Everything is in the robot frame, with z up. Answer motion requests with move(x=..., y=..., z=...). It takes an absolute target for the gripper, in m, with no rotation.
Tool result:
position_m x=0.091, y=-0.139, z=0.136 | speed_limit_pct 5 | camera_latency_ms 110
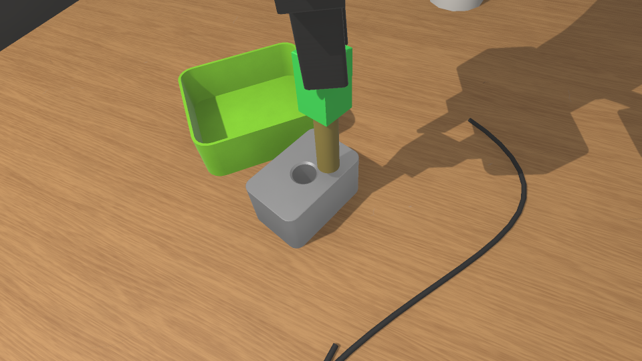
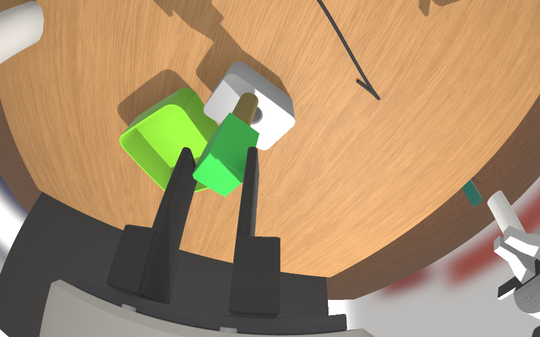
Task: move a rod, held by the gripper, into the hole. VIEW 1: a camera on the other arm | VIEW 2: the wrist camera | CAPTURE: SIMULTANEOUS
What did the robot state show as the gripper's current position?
x=0.091, y=-0.139, z=0.136
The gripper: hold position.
move(x=0.091, y=-0.139, z=0.136)
